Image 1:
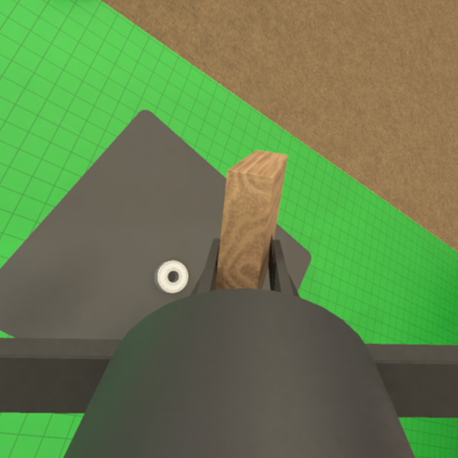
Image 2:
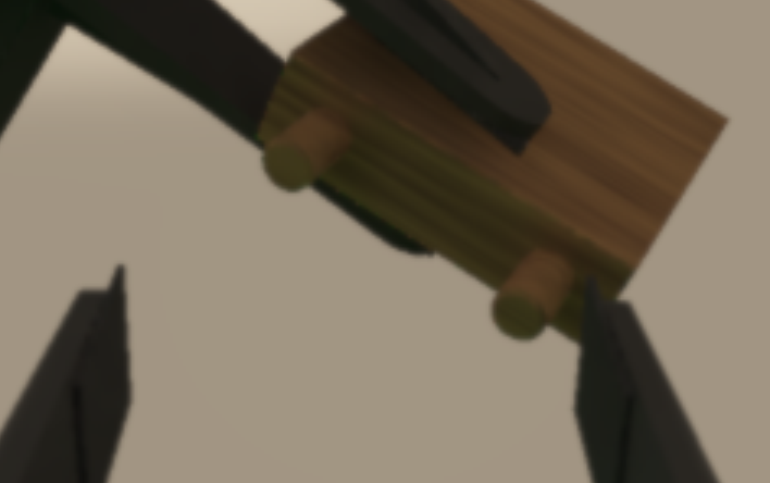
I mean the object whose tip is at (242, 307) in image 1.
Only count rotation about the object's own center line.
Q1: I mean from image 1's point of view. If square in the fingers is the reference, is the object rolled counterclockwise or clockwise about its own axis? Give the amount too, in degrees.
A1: 10.5° clockwise
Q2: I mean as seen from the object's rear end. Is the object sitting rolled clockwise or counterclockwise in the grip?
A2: clockwise
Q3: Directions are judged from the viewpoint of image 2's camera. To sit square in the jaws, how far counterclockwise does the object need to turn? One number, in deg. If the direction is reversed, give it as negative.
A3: -10.5
